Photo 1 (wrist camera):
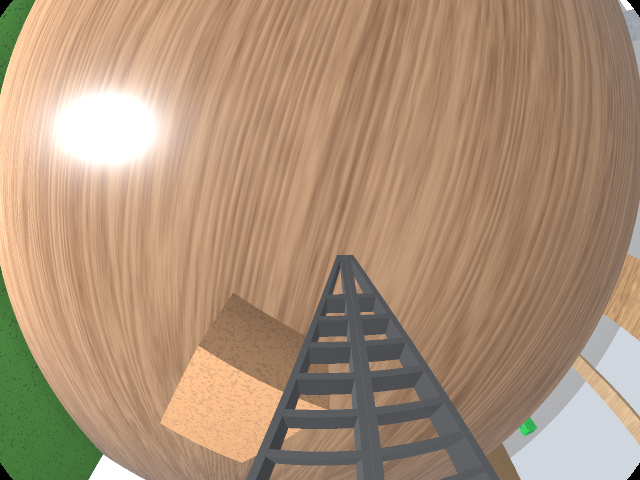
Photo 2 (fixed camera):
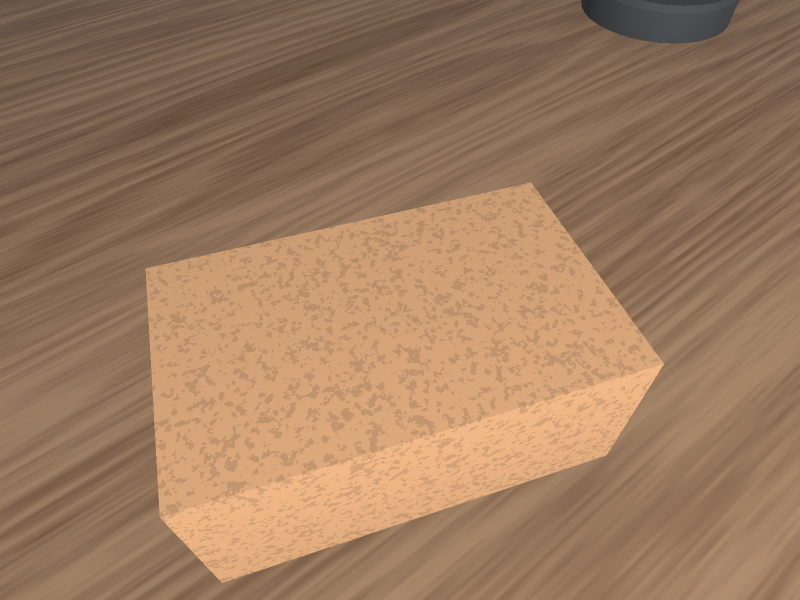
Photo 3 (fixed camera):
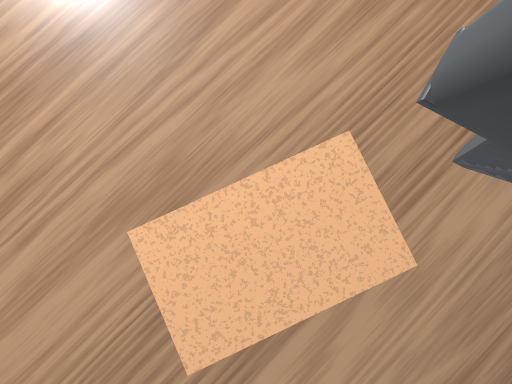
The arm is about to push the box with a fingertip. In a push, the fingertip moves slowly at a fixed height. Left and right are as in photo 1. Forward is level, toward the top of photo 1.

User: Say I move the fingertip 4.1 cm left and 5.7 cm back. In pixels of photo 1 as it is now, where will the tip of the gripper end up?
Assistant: [269, 350]

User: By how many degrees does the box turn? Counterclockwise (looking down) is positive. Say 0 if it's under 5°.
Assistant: 0

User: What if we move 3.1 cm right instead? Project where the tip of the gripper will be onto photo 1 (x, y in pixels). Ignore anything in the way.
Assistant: [407, 259]

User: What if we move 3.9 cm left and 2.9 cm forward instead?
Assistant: [258, 199]
